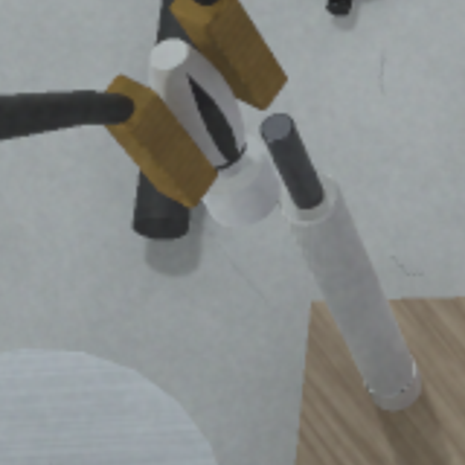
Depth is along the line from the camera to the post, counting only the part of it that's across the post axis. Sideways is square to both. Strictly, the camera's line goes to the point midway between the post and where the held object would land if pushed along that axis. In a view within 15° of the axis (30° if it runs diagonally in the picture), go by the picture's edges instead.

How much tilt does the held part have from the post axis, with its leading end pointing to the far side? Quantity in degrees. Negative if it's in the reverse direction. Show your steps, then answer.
If it were straight, the held part would be seen about 29° from end-on
It's seen about 38° from end-on
Its rear end leans 38 - 29 = 9° to the far side, so its leading end points to the near side
Final answer: -9
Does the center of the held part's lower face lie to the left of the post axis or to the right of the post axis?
left
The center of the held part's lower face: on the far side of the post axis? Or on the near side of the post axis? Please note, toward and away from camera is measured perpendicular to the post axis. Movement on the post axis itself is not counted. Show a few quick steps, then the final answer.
Leading end at (245,197), post at (276,126)
Gap along the axis ≈ 5.5 mm
Pushed straight on, it lands at (252,212)
Its miss has a component of 66.1 px to the near side
Scale that way ≈ 5.45 px/mm
Offset = 66.1 / 5.45 = 12.1 mm
Final answer: near side
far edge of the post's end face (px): (271,115)
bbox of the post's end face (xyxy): [262, 114, 291, 139]
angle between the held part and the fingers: 9°
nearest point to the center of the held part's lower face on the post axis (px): (269,111)
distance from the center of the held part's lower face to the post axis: 15.2 mm
